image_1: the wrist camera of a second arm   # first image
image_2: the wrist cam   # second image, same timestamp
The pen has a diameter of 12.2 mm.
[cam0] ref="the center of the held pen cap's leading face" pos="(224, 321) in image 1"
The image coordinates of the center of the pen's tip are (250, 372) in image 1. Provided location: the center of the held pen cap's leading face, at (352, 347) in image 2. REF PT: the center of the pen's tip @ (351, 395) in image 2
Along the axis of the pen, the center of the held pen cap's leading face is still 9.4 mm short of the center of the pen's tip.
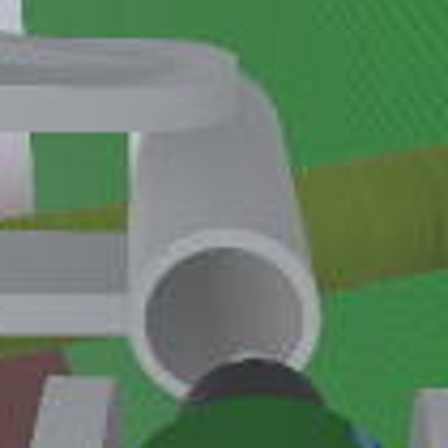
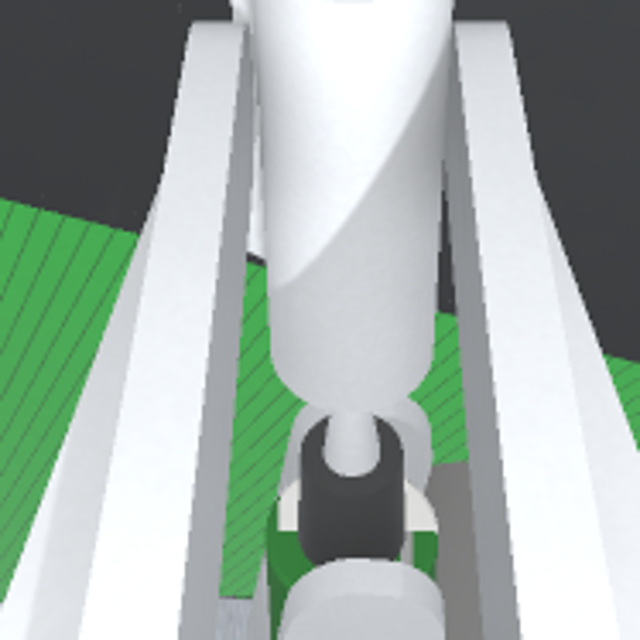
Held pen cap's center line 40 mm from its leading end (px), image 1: (208, 162)
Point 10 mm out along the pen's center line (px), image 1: (247, 319)
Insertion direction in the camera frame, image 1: [0.01, 0.45, -0.89]
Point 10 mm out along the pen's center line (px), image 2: (352, 329)
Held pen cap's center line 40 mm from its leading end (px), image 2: (352, 23)
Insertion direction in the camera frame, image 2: [-0.01, 0.81, 0.58]
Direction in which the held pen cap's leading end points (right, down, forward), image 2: [-0.01, 0.79, 0.61]
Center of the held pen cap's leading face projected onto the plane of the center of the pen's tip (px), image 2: (352, 410)
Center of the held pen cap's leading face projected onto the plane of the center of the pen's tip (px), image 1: (225, 372)
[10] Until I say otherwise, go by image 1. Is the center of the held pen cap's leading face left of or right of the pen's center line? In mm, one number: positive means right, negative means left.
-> -2
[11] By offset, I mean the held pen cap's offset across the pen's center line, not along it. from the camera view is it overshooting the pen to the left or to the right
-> to the left
